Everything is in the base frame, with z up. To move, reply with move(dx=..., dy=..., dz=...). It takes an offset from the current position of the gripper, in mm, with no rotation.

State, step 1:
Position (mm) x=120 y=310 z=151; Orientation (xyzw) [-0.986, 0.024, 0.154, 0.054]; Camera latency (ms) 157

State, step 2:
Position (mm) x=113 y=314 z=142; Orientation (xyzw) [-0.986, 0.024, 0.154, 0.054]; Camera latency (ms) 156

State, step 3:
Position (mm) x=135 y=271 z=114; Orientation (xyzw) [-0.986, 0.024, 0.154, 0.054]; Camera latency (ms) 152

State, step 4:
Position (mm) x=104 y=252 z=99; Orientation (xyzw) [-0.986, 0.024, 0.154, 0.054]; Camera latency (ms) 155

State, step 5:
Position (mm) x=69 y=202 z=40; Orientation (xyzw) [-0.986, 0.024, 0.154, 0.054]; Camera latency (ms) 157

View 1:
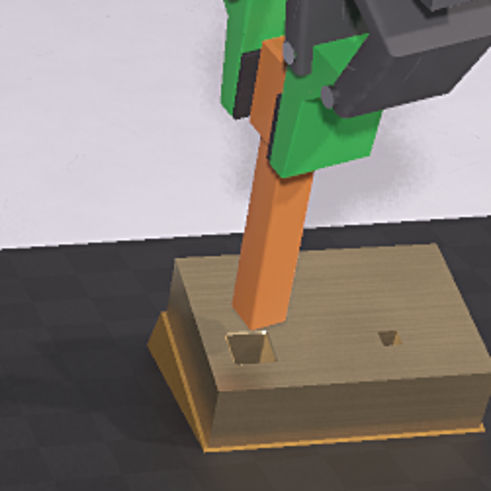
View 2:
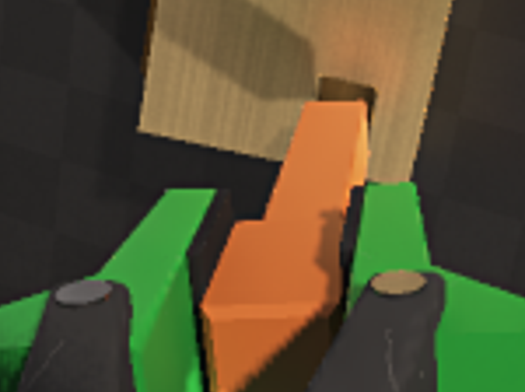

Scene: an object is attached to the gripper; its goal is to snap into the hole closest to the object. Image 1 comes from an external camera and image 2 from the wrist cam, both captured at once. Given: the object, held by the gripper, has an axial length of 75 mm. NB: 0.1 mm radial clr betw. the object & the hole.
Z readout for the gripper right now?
40
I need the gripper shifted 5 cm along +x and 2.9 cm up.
move(dx=50, dy=0, dz=29)
